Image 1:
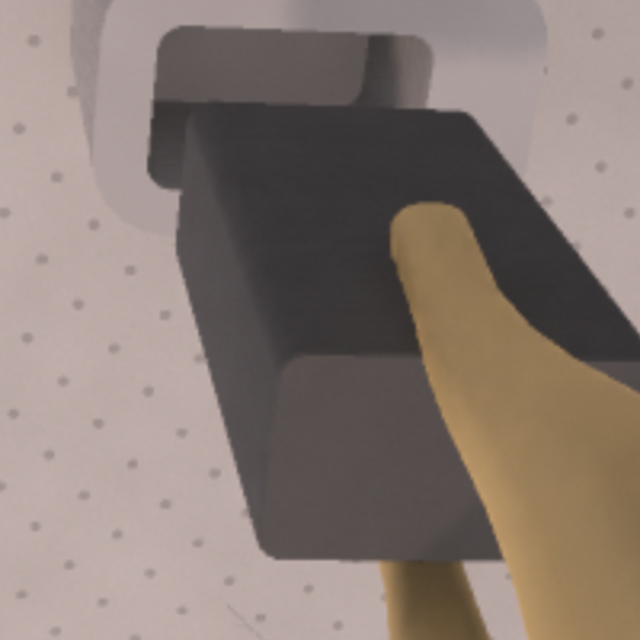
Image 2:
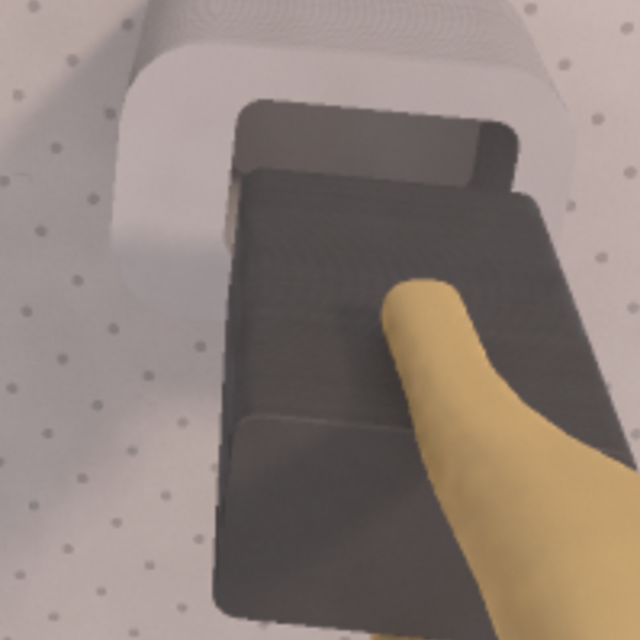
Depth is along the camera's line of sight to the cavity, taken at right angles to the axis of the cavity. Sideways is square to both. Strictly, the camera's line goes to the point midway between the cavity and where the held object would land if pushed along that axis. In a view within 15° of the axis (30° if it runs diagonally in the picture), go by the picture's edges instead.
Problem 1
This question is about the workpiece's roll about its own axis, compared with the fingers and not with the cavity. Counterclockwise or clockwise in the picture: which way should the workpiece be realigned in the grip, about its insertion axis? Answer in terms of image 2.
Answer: counterclockwise
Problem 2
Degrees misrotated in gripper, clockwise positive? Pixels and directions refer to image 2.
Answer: +3°
